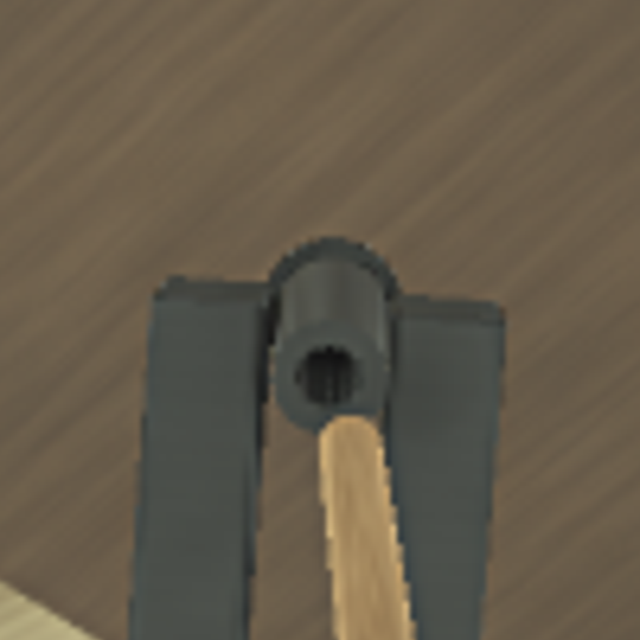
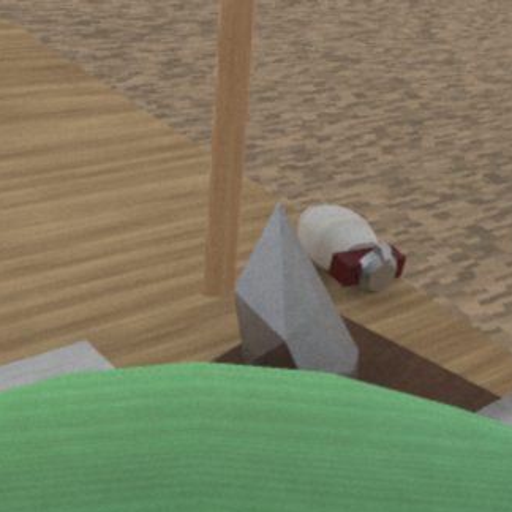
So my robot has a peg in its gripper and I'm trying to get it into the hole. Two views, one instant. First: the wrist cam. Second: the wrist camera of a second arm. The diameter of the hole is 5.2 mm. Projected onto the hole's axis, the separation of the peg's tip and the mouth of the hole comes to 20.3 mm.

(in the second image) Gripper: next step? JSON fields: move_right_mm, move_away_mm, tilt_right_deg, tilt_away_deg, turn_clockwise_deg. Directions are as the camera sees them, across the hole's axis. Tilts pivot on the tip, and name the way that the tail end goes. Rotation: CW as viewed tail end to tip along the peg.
{"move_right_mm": -1.7, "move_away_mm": -0.2, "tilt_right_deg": -2, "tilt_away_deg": 0, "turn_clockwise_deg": 0}
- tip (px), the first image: (350, 445)
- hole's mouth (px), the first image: (329, 378)
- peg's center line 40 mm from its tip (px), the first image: (373, 616)
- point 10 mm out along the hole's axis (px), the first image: (328, 410)
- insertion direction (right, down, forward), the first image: [0.00, -0.26, 0.97]
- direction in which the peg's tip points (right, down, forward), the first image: [-0.04, -0.26, 0.97]
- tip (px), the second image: (218, 295)
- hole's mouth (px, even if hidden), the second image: (203, 431)
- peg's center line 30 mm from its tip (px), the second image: (233, 72)
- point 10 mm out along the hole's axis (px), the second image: (204, 365)
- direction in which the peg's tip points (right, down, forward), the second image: [-0.06, 0.96, 0.26]
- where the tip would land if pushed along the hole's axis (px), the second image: (214, 431)
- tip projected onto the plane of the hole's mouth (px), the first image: (351, 377)
